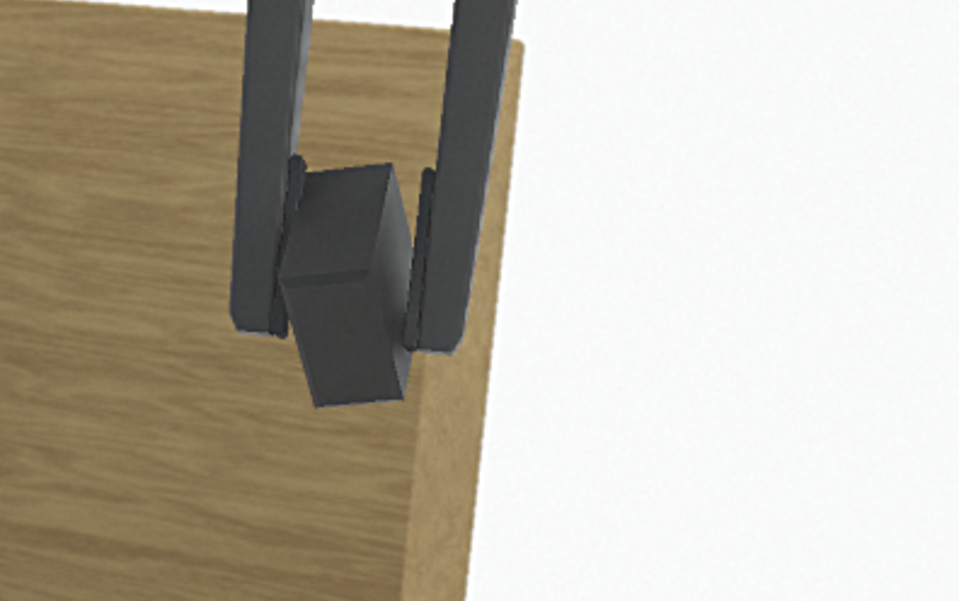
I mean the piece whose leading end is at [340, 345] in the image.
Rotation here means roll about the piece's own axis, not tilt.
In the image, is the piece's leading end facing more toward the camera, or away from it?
toward
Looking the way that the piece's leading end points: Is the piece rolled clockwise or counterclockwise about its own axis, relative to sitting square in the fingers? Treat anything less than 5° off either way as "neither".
clockwise
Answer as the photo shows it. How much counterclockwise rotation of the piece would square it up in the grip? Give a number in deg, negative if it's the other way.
-14
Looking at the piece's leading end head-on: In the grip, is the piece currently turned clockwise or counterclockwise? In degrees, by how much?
14° counterclockwise
